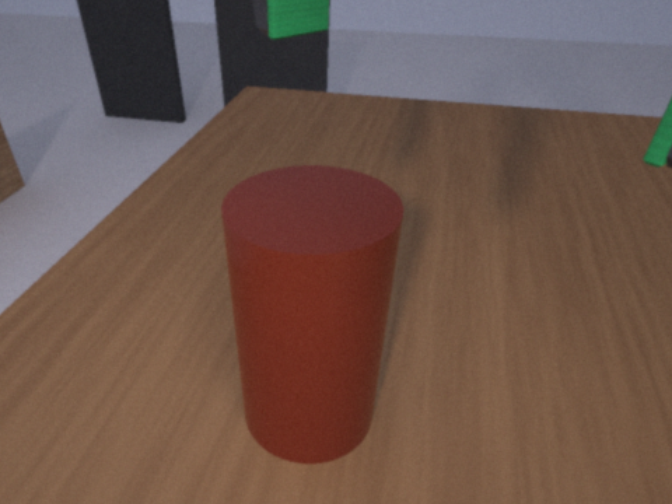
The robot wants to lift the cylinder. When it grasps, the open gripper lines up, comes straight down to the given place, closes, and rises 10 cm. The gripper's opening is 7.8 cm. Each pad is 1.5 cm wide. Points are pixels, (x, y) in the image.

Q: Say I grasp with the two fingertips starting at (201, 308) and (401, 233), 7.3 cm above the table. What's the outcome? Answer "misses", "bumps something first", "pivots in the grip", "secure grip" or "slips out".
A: secure grip
